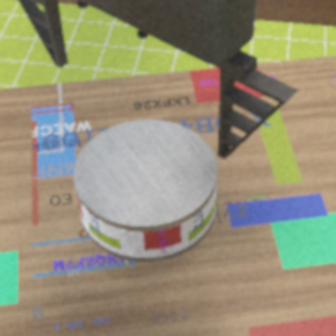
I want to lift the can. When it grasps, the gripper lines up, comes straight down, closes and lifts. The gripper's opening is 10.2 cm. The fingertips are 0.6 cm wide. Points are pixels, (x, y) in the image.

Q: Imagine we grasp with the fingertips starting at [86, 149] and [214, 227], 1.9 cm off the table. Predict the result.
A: It's held firmly, and lifts cleanly.
